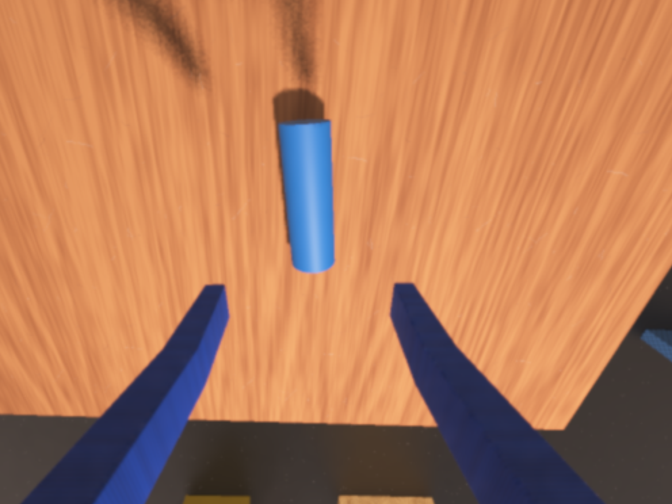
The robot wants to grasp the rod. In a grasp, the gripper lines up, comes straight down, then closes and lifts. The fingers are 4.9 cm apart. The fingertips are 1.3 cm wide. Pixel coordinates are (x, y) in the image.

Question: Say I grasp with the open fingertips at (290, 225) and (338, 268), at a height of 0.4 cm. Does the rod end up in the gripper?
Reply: No.
